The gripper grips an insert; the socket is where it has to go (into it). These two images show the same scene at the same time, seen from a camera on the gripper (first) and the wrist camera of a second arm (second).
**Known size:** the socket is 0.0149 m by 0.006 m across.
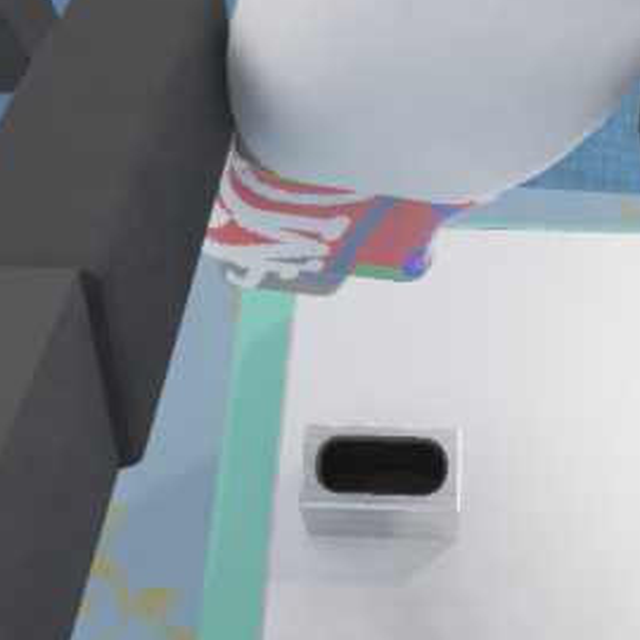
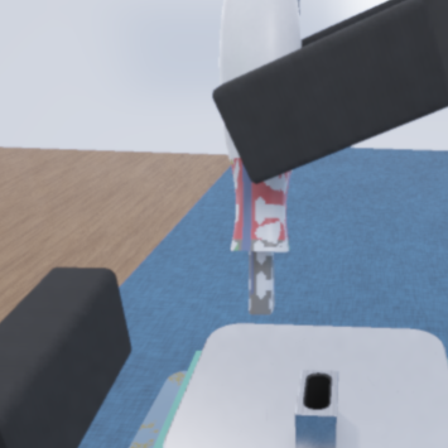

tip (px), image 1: (279, 272)
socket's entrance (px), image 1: (381, 464)
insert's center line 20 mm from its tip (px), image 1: (337, 185)
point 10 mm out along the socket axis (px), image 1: (378, 438)
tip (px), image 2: (262, 311)
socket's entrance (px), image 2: (317, 390)
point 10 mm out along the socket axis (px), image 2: (318, 357)
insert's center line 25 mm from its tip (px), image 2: (262, 190)
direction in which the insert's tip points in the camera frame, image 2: [-0.02, 0.99, 0.17]
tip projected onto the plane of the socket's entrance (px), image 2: (267, 414)
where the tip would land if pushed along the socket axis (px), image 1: (302, 370)

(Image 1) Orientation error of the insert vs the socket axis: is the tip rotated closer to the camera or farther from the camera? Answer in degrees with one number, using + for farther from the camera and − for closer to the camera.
5

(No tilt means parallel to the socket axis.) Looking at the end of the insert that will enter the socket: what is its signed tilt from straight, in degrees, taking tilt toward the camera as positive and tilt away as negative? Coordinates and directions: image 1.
-5°

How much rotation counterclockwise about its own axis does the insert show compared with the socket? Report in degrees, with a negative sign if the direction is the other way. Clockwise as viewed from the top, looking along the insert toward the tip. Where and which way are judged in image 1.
4

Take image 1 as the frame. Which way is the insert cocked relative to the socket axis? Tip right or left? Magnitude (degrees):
21° left

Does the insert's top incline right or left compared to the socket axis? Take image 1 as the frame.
right

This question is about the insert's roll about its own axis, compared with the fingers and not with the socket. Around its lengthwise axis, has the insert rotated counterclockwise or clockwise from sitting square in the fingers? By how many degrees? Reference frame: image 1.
4° counterclockwise

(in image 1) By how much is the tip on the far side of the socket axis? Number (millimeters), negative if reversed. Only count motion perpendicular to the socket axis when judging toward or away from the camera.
13.6

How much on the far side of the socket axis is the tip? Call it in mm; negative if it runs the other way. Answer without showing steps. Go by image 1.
13.6

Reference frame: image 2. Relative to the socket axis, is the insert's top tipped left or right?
right
